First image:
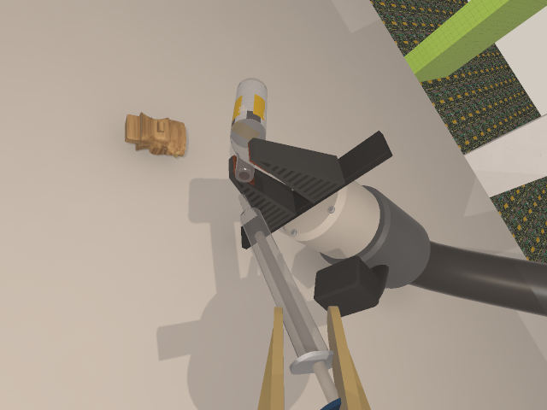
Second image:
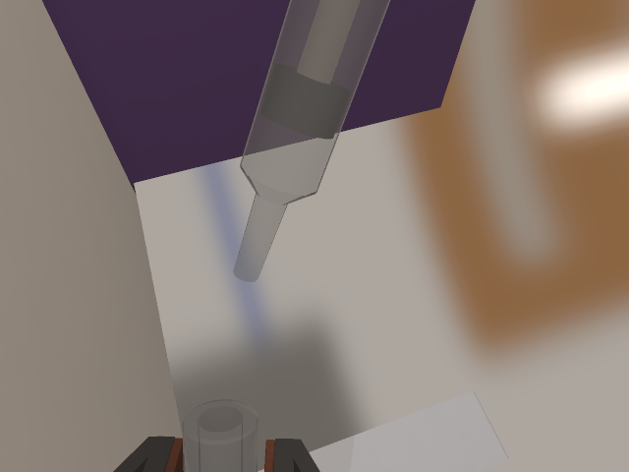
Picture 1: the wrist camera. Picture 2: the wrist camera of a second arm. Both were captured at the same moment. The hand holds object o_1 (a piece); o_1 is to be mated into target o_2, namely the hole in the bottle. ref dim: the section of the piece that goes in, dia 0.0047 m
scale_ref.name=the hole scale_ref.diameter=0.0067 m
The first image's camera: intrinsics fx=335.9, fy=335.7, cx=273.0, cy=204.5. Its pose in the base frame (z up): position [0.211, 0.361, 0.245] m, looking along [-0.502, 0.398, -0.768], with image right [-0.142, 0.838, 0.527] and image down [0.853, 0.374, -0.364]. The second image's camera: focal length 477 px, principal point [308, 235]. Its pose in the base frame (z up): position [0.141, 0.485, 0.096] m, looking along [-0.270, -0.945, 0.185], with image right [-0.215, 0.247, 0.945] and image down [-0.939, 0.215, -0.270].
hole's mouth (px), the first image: [244, 175]
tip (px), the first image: [241, 196]
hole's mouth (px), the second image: [220, 418]
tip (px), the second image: [245, 274]
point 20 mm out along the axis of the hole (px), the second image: [219, 292]
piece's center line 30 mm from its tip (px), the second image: [315, 72]
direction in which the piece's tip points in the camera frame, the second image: [-0.34, 0.86, 0.38]
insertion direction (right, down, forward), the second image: [-0.03, 0.98, 0.21]
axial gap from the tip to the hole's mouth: 21.6 mm
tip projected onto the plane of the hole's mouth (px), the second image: [245, 407]
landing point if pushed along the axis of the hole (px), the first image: [244, 170]

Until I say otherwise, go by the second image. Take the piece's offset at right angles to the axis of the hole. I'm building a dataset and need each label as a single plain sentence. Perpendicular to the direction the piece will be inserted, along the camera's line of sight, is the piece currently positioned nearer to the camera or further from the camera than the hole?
It is positioned further from the camera.

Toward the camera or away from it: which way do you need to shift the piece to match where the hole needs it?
Toward

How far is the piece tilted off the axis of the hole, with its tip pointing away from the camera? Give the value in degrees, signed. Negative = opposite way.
13.8

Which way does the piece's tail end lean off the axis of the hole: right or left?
right

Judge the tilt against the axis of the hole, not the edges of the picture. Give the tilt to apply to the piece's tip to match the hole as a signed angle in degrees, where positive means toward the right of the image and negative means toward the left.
+15.9°

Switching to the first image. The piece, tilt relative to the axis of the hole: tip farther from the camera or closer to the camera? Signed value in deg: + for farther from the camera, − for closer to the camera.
7.2
